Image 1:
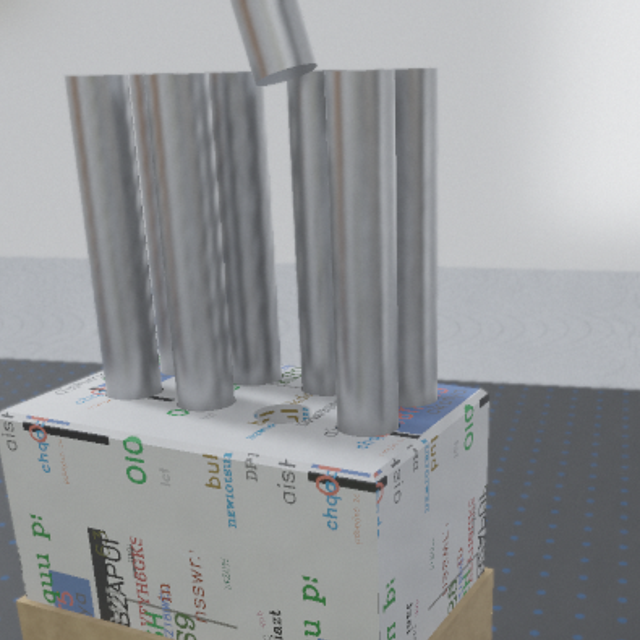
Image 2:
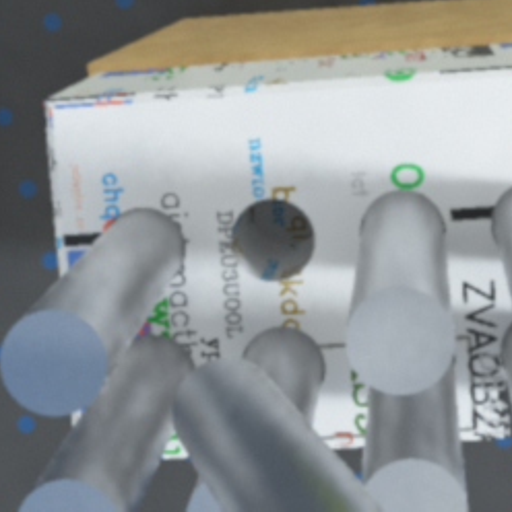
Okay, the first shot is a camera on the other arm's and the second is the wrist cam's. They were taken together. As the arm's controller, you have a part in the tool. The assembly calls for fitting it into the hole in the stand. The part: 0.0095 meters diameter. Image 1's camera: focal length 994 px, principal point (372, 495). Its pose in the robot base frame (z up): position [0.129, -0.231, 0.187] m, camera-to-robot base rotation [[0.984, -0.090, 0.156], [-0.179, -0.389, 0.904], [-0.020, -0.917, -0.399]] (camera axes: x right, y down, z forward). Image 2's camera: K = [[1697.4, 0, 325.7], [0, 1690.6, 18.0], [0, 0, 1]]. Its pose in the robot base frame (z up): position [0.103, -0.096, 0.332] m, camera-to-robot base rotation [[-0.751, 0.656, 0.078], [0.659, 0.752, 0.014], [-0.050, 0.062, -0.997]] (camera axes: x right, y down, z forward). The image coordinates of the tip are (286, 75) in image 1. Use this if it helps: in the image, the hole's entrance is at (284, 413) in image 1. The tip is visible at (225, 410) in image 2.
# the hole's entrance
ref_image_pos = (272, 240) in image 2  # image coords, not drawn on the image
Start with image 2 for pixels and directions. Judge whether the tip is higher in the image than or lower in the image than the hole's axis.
lower

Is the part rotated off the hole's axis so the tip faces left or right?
left

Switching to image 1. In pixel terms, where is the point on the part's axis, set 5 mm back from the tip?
(276, 39)

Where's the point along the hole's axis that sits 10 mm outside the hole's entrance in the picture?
(280, 353)

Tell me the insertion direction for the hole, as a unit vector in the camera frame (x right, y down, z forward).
[0.02, 0.92, 0.40]

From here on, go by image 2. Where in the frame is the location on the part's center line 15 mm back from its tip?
(263, 463)

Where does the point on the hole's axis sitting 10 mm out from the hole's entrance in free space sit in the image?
(265, 257)

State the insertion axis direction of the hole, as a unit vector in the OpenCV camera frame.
[0.05, -0.06, 1.00]

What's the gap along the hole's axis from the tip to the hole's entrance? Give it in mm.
50.3 mm

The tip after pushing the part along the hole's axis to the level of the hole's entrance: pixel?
(272, 285)

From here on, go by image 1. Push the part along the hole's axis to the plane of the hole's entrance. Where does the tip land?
(303, 404)

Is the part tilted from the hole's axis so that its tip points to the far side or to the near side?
near side

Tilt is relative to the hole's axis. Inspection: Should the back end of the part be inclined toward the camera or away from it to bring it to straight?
The back end should be inclined 10.6° toward the camera.
